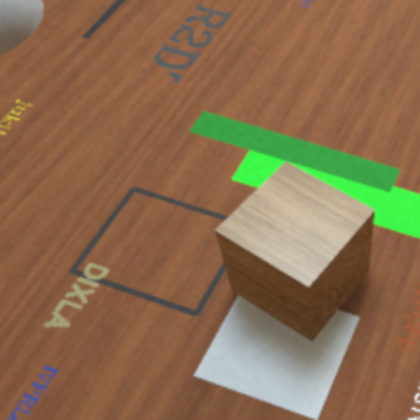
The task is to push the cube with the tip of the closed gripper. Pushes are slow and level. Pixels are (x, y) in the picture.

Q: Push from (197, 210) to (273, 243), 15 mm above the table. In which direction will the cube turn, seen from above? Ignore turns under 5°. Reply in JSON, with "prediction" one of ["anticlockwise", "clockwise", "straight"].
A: {"prediction": "straight"}
